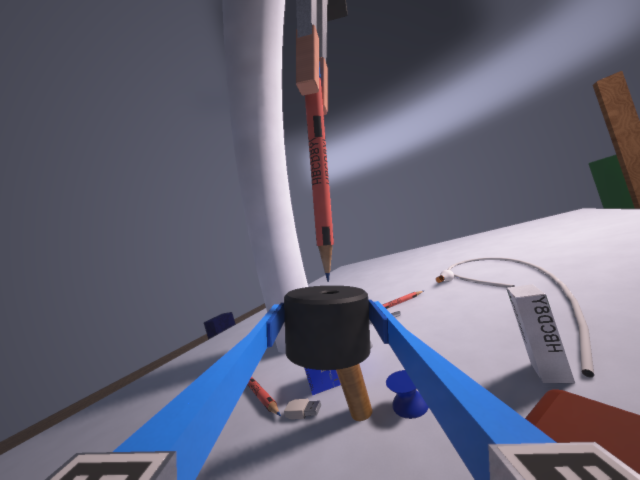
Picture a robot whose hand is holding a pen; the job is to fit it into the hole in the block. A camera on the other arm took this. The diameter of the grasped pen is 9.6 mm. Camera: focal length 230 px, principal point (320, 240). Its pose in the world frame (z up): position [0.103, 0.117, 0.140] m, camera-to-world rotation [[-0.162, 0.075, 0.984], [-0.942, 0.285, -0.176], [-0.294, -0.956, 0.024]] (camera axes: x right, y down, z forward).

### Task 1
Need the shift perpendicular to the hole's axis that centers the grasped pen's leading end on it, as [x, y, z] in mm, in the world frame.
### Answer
[9.9, -2.5, -0.4]

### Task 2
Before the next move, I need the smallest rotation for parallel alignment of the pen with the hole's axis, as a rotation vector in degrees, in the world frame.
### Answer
[3, 1, 0]

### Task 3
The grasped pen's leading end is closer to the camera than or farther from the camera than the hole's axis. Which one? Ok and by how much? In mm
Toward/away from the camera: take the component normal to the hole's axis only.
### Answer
Hard to tell from this view: probably between 17.0 mm closer and 3.0 mm closer. A closer look or another angle would help.

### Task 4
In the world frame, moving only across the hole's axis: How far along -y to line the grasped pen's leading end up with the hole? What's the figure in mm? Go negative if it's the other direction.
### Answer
2.5

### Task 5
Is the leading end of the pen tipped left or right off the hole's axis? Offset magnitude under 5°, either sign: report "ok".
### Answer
ok

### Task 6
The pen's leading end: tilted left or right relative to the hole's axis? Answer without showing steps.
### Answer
Right

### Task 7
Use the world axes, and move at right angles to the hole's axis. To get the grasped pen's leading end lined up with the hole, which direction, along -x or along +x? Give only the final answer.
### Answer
+x

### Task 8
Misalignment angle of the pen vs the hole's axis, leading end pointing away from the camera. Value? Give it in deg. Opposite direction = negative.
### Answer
2

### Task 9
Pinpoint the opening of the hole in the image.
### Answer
(329, 292)

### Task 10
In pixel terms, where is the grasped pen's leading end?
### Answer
(328, 281)

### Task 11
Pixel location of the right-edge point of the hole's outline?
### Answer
(337, 291)

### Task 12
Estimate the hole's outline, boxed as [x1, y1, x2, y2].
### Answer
[321, 290, 337, 293]

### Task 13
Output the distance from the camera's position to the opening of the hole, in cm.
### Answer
14.1 cm

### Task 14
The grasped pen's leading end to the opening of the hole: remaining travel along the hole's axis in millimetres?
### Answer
7.5 mm

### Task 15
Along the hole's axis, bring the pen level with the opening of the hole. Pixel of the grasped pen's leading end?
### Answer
(328, 295)

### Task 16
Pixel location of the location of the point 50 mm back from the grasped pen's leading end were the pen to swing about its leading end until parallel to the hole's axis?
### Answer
(324, 192)
